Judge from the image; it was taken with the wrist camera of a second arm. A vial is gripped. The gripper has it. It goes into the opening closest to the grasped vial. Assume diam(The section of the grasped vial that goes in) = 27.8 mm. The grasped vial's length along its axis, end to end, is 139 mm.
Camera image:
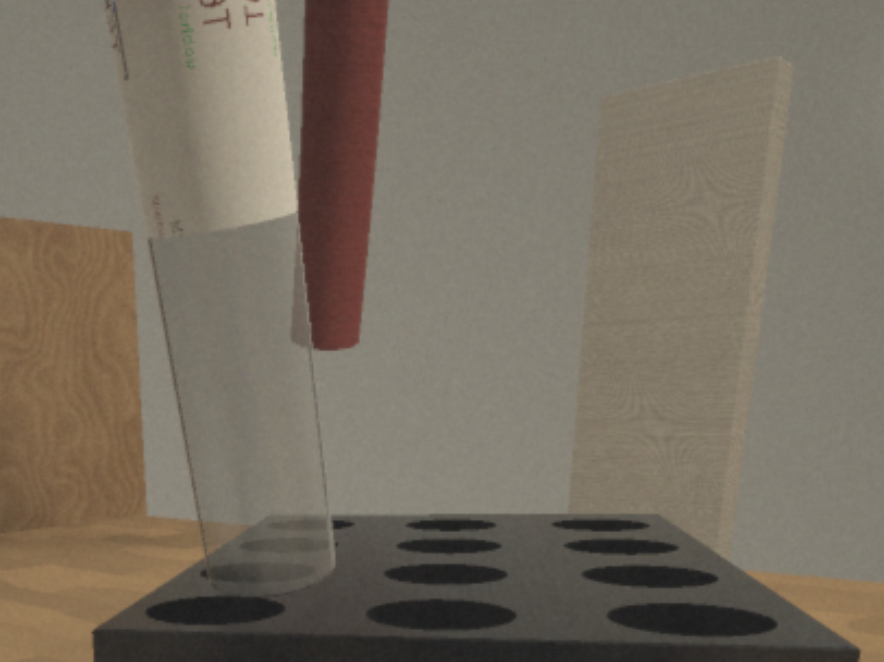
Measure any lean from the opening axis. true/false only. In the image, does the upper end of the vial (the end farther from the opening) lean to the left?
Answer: true
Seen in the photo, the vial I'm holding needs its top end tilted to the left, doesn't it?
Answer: No
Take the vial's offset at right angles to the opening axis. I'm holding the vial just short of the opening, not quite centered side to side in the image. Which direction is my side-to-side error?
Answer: Rightward.
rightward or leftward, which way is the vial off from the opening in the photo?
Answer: rightward
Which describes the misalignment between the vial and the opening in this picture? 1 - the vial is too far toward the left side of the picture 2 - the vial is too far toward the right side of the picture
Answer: 2
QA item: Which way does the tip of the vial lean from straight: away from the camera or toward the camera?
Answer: The tip leans 12° away from the camera.
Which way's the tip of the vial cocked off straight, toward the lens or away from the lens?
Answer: Away
